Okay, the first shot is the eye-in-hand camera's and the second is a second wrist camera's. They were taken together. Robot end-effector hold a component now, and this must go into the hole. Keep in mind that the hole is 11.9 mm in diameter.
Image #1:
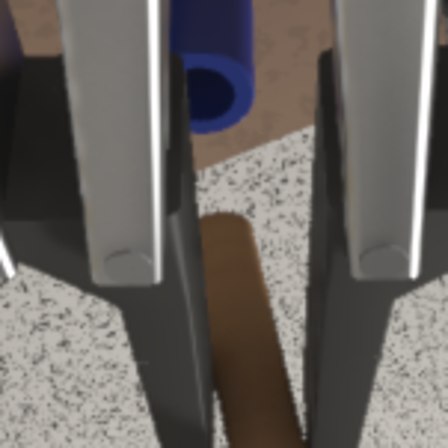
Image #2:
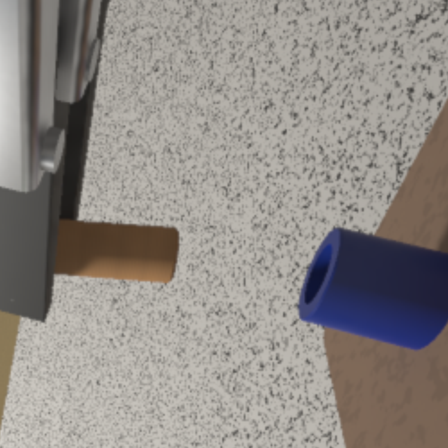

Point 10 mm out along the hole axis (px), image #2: (266, 261)
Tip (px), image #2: (175, 255)
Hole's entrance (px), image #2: (317, 274)
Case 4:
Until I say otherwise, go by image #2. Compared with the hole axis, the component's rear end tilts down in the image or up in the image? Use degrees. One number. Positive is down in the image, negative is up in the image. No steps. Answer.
9.7
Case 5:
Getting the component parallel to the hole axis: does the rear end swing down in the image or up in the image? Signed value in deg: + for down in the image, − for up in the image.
-9.7
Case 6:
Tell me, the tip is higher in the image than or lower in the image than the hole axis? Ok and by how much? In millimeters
Lower, 3.1 mm
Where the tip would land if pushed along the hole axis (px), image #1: (216, 102)
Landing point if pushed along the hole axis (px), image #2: (312, 290)
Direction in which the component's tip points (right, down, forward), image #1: [-0.20, -0.88, 0.43]
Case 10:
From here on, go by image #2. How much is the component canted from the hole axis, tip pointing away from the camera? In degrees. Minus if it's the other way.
4.7
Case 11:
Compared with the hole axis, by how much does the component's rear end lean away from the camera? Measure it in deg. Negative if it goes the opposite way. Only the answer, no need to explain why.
-4.7
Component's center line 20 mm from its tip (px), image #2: (75, 248)
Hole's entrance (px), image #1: (200, 95)
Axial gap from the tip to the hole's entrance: 27.5 mm
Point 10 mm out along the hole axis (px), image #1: (199, 140)
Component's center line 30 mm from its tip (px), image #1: (255, 397)
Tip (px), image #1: (217, 230)
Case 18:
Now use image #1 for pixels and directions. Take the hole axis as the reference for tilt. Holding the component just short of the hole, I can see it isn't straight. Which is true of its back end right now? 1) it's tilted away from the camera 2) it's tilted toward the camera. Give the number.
1
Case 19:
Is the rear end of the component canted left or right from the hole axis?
Right
